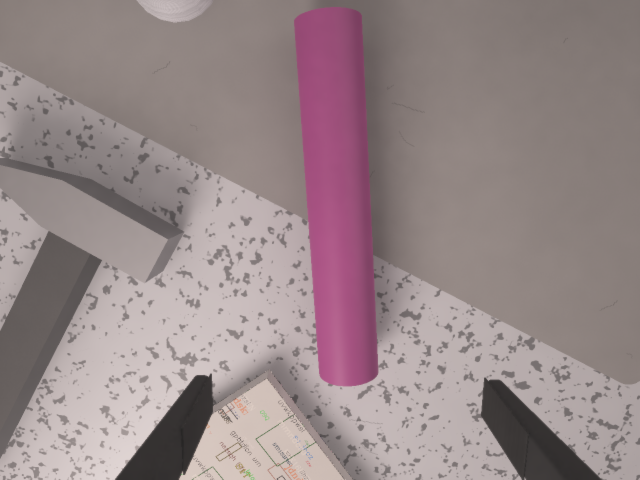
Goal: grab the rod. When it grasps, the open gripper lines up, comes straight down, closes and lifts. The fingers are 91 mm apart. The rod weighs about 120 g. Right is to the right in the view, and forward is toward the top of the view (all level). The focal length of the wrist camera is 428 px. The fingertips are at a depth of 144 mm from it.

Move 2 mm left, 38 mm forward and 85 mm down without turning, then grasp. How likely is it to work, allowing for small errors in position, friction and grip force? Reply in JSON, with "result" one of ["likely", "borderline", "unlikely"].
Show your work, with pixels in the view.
Open fingertips: [245, 240] and [421, 243]
Their height above the table: 11 mm
Way in: clear.
The fingers overlap it by 21 mm from their tips.
Width at the pads: 31 mm
Once gripped, the pads press on it head-on.
Weight: about 120 g
Center of mass: [338, 207], 18 mm horizontally from the middle of where it's gripped
The pads can hold that.
Answer: {"result": "likely"}
